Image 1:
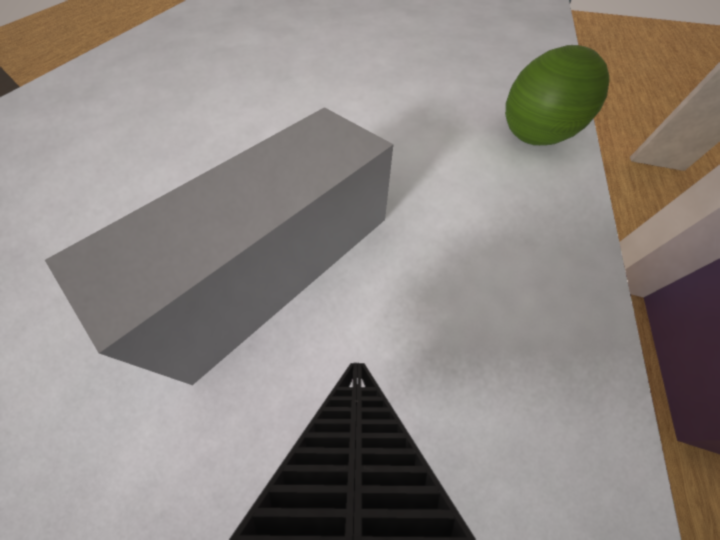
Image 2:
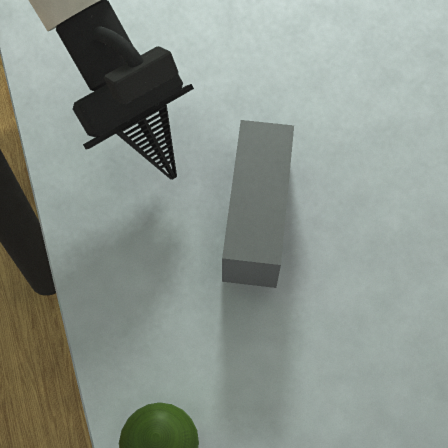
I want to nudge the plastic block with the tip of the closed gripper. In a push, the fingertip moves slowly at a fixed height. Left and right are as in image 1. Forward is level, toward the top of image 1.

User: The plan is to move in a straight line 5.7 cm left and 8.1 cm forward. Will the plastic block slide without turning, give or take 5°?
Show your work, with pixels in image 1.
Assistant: The push goes from [357, 369] to [260, 226].
In image 1, it goes mostly up.
The center of mass is at [264, 234].
The push's line passes through the center of mass.
Pushing up, through the center of mass, slides it with almost no turn.
Answer: Yes

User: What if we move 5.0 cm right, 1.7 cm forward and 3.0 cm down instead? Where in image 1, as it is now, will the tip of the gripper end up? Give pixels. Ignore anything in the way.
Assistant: [447, 350]

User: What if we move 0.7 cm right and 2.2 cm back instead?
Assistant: [375, 428]

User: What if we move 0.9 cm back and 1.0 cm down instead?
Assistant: [357, 394]

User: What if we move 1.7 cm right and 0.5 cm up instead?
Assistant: [397, 366]

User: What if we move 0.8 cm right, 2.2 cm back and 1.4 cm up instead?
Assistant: [380, 426]

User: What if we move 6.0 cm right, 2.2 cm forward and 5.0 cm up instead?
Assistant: [540, 265]
